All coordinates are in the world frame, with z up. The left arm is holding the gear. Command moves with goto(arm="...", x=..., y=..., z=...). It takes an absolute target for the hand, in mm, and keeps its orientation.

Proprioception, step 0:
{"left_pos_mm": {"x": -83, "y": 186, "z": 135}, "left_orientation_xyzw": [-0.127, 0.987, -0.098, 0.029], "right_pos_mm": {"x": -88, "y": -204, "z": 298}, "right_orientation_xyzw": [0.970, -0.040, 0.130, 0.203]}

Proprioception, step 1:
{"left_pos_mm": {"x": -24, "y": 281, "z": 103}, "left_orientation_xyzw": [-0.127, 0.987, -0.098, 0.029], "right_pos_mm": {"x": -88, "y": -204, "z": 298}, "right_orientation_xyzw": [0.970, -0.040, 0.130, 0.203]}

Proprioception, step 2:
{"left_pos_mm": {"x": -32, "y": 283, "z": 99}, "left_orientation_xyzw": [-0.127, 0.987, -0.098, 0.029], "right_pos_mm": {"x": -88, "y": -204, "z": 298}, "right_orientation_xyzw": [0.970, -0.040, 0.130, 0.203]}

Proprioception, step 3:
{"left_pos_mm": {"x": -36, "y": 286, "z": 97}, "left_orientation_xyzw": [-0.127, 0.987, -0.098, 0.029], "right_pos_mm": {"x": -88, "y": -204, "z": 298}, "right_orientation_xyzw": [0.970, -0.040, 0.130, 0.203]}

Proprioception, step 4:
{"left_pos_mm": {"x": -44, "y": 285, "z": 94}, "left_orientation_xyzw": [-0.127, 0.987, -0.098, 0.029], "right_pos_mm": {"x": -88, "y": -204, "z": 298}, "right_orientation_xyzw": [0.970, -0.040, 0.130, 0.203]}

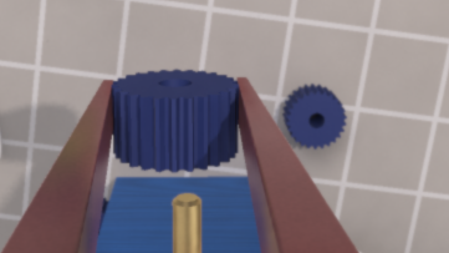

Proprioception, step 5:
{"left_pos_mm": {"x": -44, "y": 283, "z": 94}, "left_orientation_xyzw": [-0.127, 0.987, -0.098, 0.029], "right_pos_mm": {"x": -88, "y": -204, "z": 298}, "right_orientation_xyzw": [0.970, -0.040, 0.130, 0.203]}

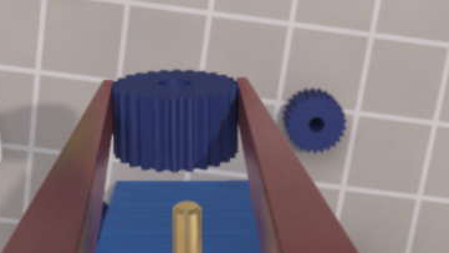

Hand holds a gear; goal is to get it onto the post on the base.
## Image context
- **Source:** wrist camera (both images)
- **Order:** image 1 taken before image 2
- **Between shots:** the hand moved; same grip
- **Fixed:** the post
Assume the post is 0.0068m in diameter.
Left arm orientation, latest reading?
[-0.127, 0.987, -0.098, 0.029]

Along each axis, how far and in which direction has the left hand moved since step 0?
{"x": 39, "y": 97, "z": -41}
